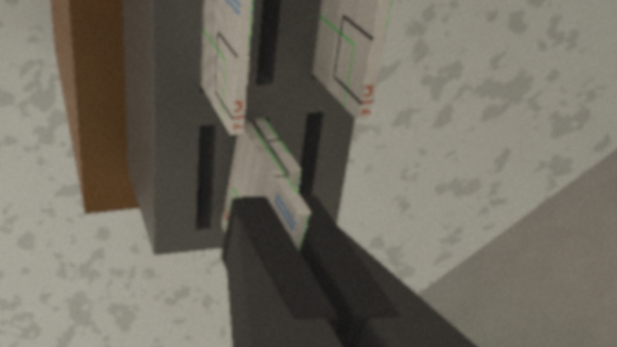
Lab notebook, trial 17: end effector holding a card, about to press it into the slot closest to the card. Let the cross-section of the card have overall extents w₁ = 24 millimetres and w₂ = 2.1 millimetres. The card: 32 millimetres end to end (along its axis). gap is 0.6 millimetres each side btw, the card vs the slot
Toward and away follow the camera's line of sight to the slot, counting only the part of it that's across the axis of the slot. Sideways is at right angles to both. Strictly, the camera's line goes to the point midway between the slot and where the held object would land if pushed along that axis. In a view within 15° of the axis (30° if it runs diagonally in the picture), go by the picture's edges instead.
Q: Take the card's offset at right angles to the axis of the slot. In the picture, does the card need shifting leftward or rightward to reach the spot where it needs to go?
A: It needs shifting leftward.
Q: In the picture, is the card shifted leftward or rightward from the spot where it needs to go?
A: It's shifted rightward.
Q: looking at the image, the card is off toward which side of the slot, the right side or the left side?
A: the right side
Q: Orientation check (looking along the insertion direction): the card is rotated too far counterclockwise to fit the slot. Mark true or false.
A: False
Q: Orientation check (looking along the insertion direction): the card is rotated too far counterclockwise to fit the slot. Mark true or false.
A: False
